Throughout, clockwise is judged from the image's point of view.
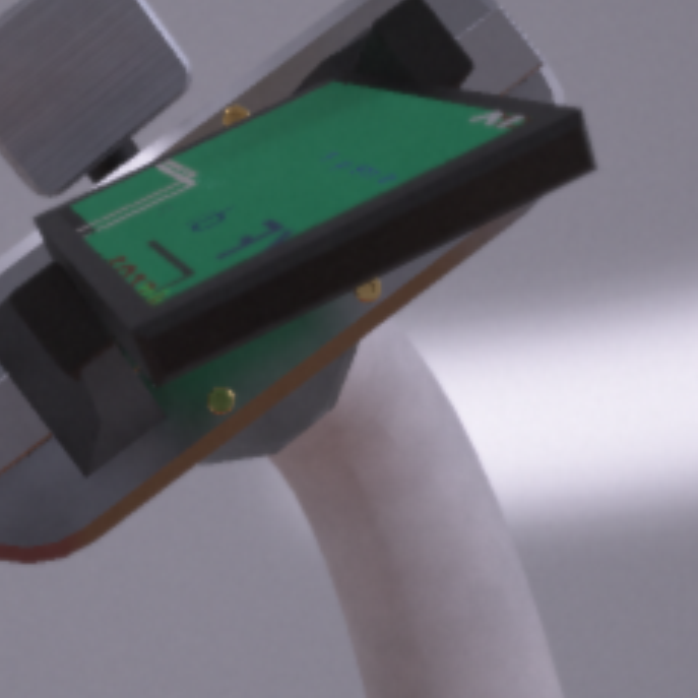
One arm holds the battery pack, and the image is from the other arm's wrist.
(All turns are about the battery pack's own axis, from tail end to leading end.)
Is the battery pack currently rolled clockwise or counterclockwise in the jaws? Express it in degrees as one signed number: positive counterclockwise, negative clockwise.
-11.5
